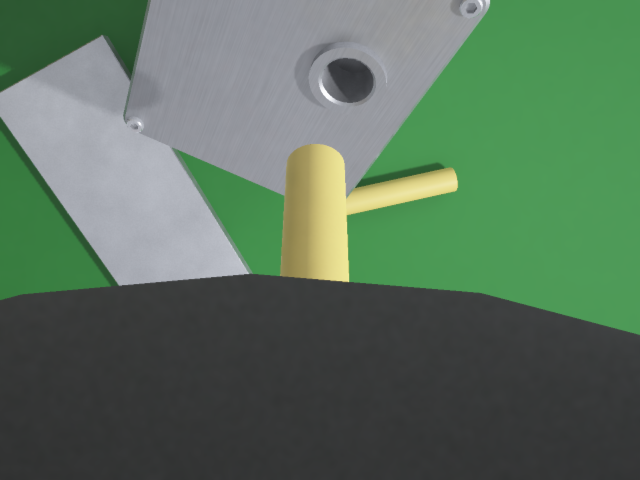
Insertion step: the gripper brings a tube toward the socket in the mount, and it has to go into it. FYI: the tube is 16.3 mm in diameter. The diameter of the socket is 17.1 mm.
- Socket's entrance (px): (347, 82)
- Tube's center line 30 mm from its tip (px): (314, 249)

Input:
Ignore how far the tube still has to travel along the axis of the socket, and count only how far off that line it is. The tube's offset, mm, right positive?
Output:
-3.4 mm

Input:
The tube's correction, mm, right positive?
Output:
3.4 mm
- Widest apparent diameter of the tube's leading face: 58 px
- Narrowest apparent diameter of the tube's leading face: 43 px

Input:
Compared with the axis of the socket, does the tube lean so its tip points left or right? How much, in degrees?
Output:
Left, 9 degrees

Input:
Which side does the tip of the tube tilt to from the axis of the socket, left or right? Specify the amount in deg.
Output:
Left, 9 degrees

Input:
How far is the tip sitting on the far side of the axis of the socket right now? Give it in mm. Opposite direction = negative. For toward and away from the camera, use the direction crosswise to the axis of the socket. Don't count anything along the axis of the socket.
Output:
-0.3
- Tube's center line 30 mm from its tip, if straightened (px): (294, 248)
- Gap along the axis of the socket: 41.5 mm
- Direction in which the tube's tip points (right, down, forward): [0.00, -0.77, 0.64]
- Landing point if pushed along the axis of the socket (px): (337, 79)
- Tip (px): (315, 166)
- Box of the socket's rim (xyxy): [321, 59, 373, 104]
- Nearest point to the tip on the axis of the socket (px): (327, 169)
